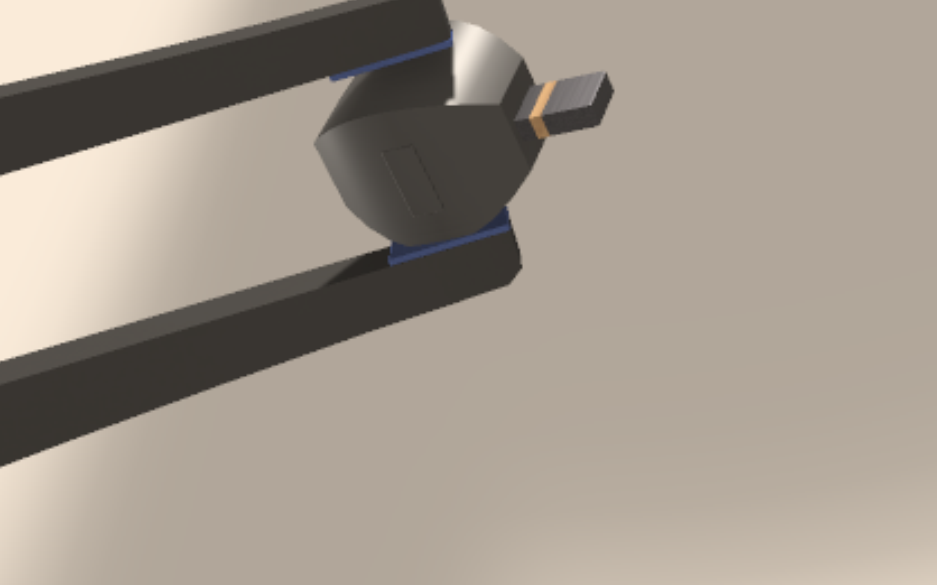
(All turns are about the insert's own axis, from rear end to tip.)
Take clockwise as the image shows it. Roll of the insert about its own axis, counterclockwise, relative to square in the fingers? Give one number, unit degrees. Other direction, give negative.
17.7
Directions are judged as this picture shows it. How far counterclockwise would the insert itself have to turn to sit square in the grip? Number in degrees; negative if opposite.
-17.7
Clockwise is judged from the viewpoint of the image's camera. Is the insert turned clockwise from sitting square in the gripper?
No
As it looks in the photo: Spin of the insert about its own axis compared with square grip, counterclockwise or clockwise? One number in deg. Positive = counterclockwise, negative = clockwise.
17.7
